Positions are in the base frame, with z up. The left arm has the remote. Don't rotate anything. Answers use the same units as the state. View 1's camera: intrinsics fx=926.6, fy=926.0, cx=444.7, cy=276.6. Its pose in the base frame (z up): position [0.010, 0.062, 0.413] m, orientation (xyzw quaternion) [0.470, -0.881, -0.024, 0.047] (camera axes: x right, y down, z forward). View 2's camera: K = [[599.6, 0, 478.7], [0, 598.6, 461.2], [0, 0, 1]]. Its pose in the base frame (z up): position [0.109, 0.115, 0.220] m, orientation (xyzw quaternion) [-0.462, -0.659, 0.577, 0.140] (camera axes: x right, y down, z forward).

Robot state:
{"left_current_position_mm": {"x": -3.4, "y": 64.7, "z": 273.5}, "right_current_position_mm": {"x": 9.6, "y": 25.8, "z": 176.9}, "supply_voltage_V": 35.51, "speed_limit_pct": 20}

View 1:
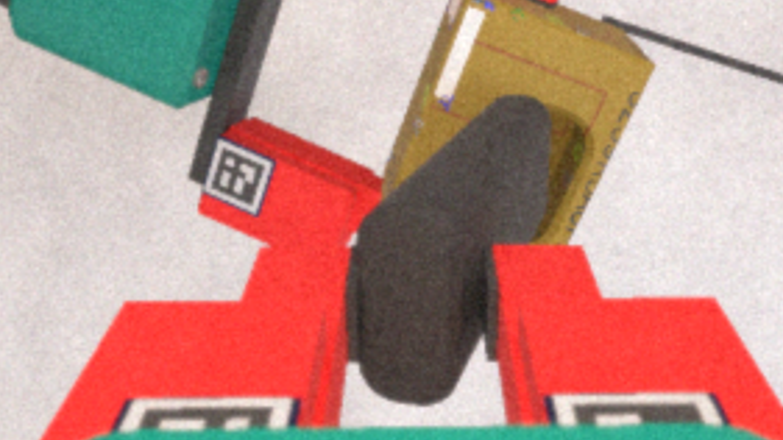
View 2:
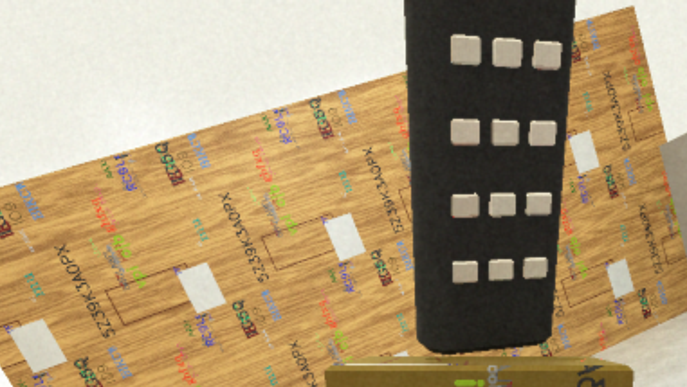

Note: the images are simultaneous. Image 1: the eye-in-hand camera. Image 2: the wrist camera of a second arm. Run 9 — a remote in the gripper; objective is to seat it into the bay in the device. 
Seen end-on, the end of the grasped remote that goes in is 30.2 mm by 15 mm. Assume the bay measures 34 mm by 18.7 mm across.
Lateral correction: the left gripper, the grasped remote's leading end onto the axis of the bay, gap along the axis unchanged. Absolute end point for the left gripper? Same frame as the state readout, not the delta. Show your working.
Now at {"x": -3.4, "y": 64.7, "z": 273.5}
Move by {"x": -7.3, "y": 0.0, "z": -2.2}
x: -3.4 - 7.3 = -10.7
y: 64.7 + 0.0 = 64.7
z: 273.5 - 2.2 = 271.3
=> {"x": -10.7, "y": 64.7, "z": 271.3}
